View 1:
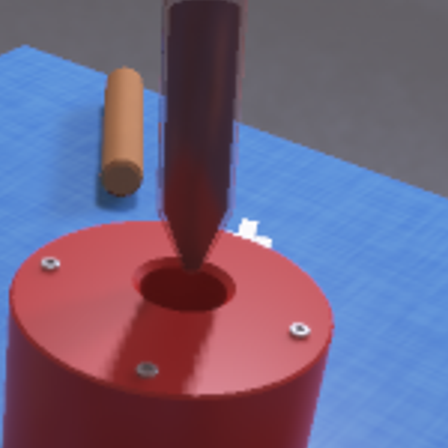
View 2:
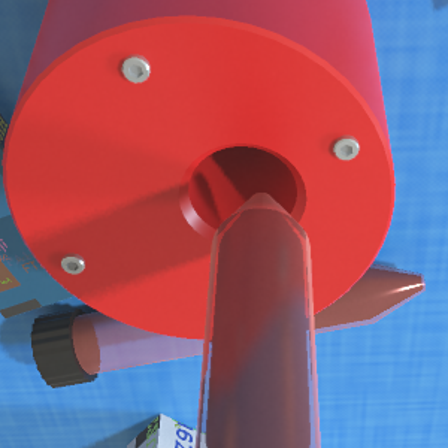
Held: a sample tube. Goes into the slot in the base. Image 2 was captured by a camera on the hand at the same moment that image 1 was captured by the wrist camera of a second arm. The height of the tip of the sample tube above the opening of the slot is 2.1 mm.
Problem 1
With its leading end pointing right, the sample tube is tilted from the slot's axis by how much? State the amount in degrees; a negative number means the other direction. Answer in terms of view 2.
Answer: 1

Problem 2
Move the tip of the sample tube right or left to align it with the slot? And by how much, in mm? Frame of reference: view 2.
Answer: Left, 3.9 mm

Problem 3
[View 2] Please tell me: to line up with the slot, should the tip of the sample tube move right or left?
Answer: Left

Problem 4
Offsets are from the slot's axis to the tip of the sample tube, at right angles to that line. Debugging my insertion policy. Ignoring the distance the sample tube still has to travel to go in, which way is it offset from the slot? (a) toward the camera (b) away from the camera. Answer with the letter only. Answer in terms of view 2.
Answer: a

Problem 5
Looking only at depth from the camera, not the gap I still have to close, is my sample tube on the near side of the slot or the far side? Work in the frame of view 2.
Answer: It's on the near side.

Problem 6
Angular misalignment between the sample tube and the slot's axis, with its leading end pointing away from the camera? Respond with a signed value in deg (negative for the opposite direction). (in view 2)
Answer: 5

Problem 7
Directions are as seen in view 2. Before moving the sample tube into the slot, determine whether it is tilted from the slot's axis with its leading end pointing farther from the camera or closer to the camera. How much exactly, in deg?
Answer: Farther, 5°
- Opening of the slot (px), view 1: [184, 283]
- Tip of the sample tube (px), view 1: [191, 269]
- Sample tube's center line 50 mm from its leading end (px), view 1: [201, 84]
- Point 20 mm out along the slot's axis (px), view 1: [193, 215]
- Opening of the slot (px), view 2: [242, 199]
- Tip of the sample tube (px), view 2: [261, 202]
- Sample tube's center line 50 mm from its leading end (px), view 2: [259, 363]
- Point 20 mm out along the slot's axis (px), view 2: [241, 262]
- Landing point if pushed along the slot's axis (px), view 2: [261, 196]
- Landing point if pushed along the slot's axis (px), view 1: [190, 276]
